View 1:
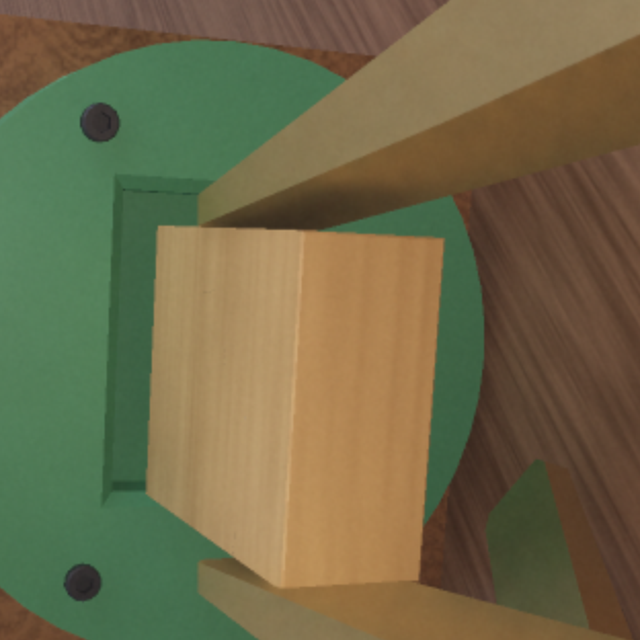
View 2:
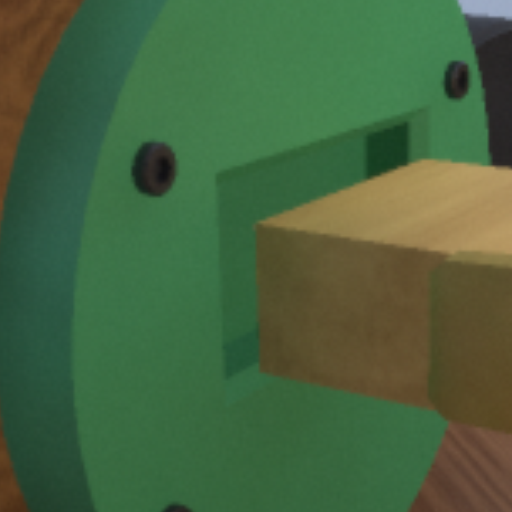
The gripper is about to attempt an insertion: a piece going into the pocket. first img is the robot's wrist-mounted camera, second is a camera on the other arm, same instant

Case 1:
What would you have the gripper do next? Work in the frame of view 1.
It's lined up and straight, so guide it straight in.
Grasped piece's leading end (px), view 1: (207, 362)
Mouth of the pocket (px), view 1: (195, 345)
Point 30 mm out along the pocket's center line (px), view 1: (276, 370)
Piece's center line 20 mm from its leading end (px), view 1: (260, 379)
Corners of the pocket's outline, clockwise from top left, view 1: (127, 188), (275, 198), (258, 490), (115, 494)
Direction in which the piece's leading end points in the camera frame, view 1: [-0.35, -0.14, 0.93]
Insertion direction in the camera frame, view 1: [-0.35, -0.14, 0.93]
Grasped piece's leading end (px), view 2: (346, 256)
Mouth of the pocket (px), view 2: (336, 242)
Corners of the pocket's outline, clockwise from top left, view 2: (227, 187), (422, 122), (421, 284), (235, 384)
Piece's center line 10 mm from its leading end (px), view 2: (418, 268)
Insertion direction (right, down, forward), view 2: [-0.86, -0.15, 0.49]
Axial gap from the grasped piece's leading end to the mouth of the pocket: 2.8 mm
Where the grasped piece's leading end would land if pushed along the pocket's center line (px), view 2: (327, 253)
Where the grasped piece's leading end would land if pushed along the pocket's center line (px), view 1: (201, 359)
